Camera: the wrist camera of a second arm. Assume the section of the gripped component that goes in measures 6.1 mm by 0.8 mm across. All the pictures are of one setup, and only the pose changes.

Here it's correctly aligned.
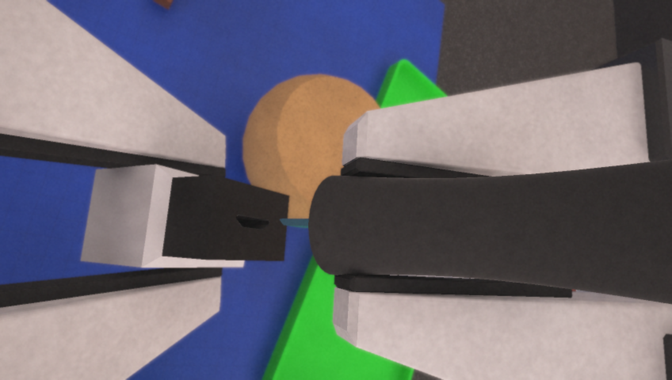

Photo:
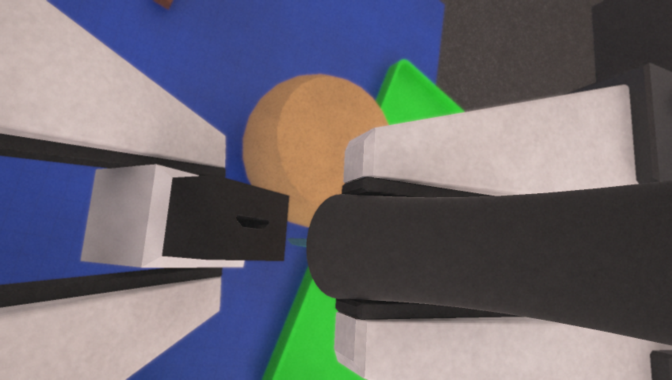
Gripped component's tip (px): [300, 243]

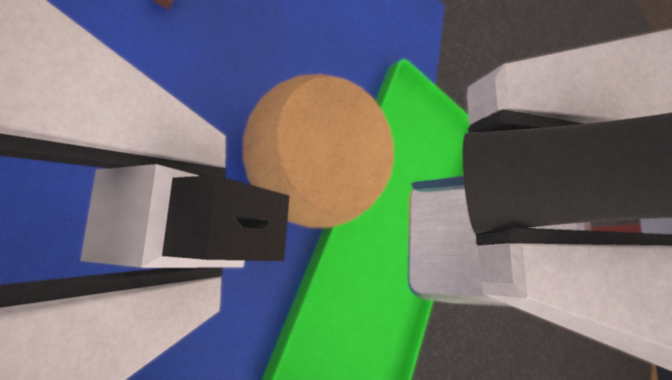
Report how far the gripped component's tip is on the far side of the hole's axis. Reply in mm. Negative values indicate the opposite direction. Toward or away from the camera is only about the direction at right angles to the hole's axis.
6.4
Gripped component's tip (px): [416, 188]

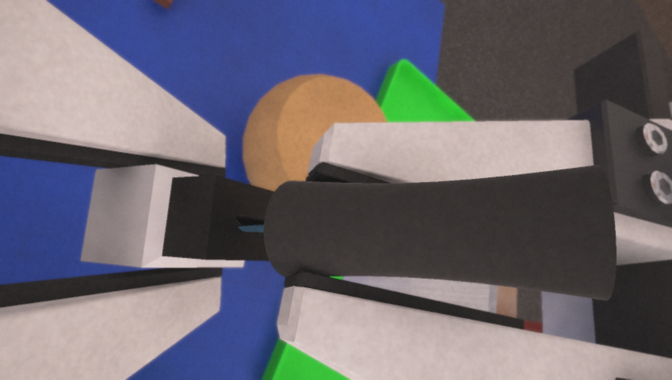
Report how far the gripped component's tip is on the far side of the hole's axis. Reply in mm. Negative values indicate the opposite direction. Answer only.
-1.6
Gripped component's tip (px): [250, 228]

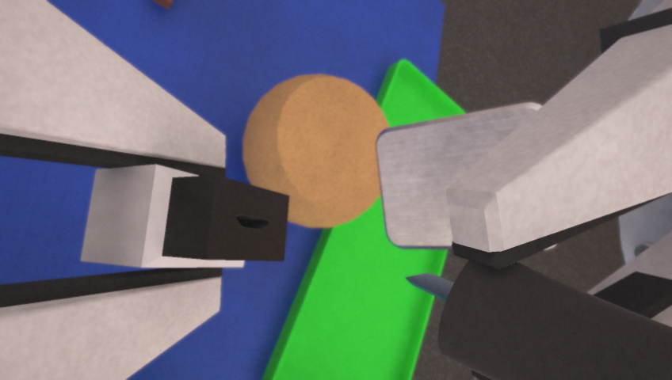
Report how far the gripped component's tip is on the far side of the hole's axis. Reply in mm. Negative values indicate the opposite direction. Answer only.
3.6
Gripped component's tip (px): [415, 277]

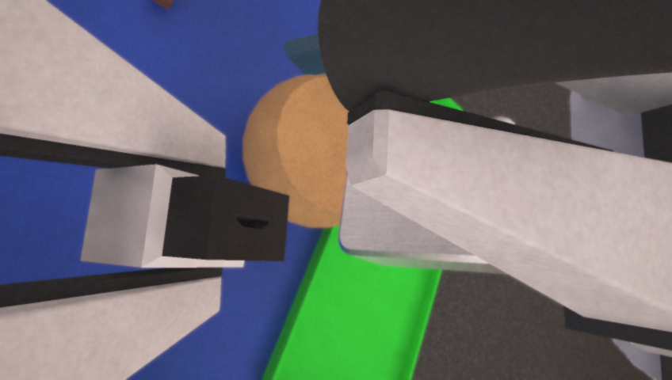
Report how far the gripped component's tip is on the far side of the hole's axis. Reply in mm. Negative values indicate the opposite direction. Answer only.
-5.2
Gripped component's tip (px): [296, 63]

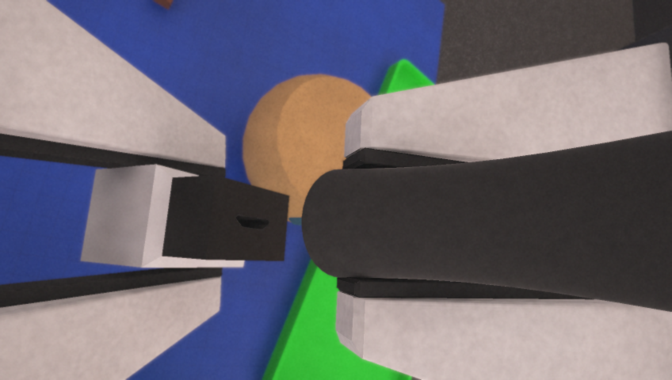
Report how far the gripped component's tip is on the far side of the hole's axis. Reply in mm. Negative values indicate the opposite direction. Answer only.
-1.4
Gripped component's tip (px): [303, 222]

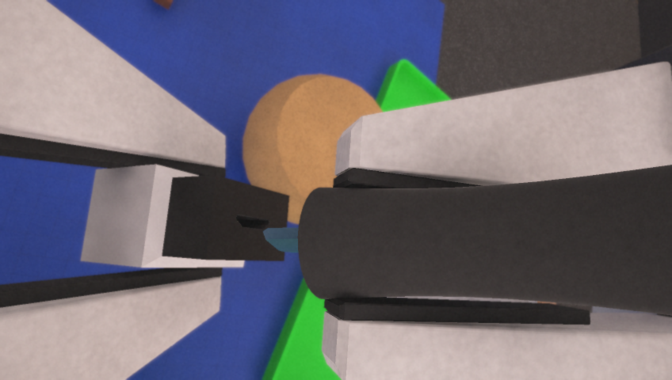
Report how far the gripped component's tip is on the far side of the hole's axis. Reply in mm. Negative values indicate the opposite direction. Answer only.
-4.8
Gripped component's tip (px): [273, 242]
